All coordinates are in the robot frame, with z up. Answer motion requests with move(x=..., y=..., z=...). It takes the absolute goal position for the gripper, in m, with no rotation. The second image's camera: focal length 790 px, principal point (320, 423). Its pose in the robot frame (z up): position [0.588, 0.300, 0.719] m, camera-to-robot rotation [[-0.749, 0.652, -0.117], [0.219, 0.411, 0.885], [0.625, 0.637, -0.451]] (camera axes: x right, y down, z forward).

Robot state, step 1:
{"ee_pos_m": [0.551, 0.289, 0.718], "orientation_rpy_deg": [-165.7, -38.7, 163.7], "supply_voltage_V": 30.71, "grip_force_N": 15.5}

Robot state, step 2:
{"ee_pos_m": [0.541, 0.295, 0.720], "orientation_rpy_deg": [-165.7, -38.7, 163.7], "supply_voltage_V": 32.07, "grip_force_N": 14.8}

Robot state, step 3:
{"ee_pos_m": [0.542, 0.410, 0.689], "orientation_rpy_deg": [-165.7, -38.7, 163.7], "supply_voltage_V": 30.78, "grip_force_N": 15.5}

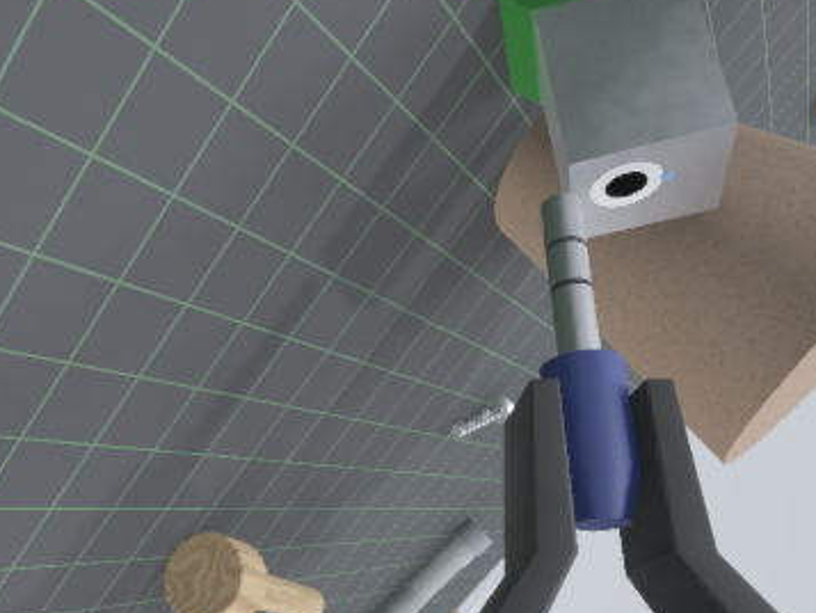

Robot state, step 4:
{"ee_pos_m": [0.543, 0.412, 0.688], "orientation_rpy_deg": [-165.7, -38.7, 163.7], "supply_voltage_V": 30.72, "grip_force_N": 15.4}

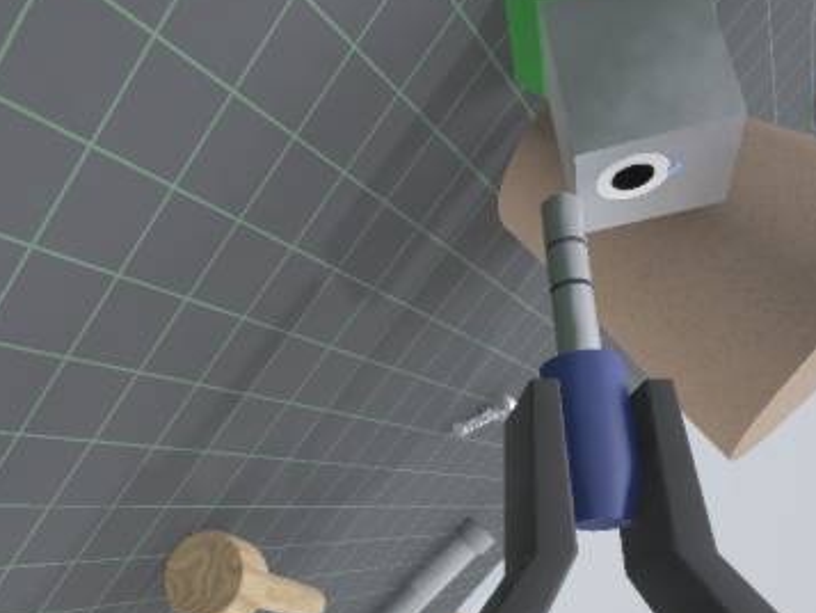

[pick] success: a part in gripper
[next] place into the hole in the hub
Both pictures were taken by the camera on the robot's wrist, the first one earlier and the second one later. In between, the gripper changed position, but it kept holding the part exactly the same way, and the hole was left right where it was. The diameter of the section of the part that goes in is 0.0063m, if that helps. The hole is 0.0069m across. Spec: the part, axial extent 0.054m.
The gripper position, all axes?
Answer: [0.543, 0.412, 0.688]
